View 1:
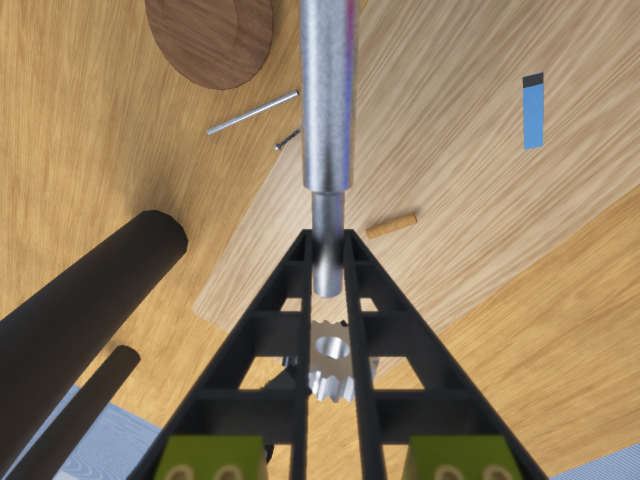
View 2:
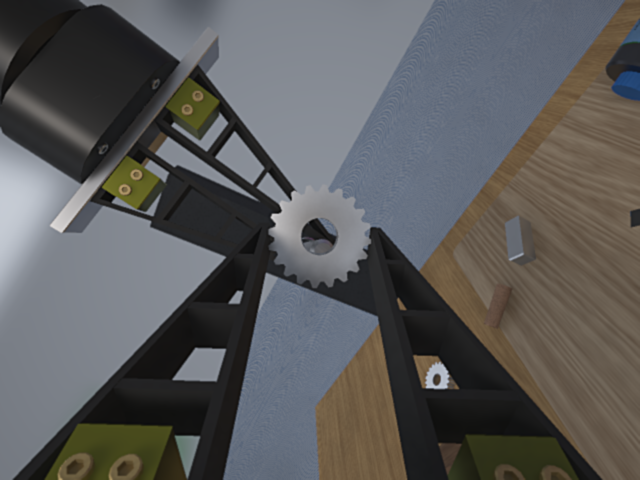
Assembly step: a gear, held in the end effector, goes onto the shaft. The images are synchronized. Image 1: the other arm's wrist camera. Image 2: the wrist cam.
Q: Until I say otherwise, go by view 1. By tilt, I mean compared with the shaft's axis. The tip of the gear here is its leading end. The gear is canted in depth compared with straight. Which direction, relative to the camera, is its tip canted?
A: Away from the camera
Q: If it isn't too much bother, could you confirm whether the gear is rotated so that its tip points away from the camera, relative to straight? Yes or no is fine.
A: Yes
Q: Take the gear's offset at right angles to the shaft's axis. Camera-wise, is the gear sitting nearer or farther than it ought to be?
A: nearer
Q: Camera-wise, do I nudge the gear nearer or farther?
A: farther
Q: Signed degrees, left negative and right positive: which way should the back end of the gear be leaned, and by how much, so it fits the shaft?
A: +10°
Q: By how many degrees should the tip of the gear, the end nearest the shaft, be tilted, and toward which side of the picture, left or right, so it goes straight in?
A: 10° to the left
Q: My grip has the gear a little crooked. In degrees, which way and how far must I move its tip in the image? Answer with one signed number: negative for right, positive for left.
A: 10°
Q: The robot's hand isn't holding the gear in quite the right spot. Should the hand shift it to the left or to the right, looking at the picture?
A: It should shift it to the left.
